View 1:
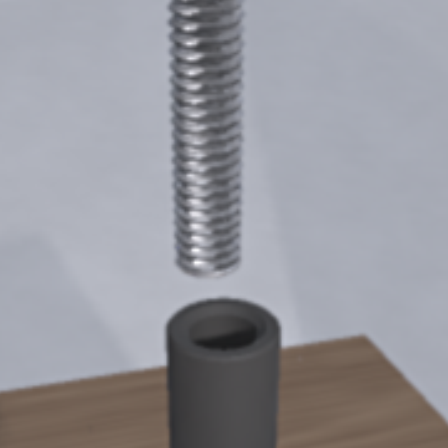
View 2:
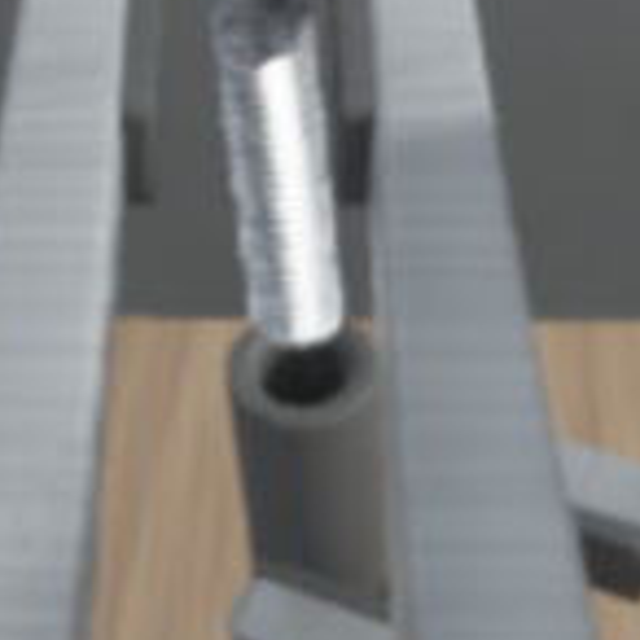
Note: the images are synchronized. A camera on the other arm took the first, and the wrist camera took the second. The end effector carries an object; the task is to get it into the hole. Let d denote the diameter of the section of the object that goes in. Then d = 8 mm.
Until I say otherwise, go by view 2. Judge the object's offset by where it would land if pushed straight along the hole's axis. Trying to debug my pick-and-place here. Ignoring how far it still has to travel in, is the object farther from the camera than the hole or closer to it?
Closer
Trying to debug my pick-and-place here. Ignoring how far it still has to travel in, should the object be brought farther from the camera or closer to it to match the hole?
Farther
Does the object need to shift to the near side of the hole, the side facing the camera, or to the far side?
far
